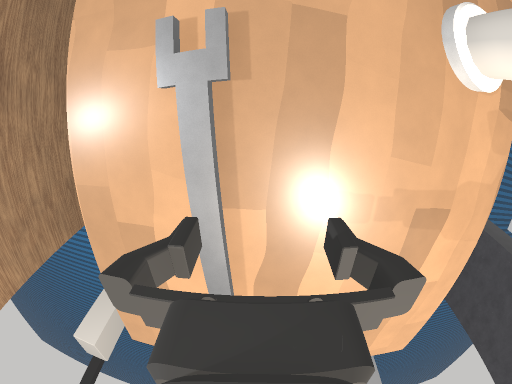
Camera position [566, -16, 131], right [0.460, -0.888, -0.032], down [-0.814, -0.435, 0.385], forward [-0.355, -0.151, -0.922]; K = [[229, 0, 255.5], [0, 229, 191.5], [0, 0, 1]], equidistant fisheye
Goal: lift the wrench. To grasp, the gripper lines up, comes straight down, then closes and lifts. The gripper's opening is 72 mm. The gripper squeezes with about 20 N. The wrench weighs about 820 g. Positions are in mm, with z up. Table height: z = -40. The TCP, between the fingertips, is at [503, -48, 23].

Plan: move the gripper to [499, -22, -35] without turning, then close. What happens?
It's held firmly, and lifts cleanly.

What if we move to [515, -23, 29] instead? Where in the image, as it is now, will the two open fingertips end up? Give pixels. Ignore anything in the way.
[163, 202] and [301, 204]

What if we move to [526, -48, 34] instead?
[210, 210] and [355, 210]

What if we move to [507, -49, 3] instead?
[210, 212] and [322, 213]

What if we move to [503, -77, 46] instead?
[240, 278] and [372, 273]

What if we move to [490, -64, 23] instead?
[216, 258] and [332, 258]

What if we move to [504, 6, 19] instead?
[124, 188] and [240, 188]

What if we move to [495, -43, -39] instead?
[209, 196] and [297, 197]
